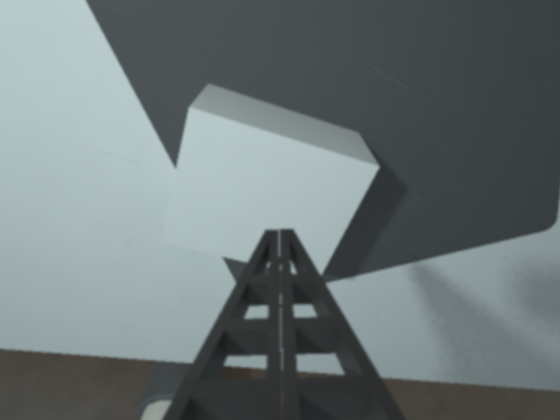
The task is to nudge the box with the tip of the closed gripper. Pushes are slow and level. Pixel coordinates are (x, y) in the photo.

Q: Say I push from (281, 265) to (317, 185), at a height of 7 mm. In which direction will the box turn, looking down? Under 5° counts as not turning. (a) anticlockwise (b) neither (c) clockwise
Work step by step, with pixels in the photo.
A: In the photo, it goes mostly up.
The center of mass is at (265, 184). Projected to the push's height, it's at (266, 169).
The push's line passes right of the center of mass.
Pushing up, right of the center of mass, turns it counterclockwise.
Answer: a
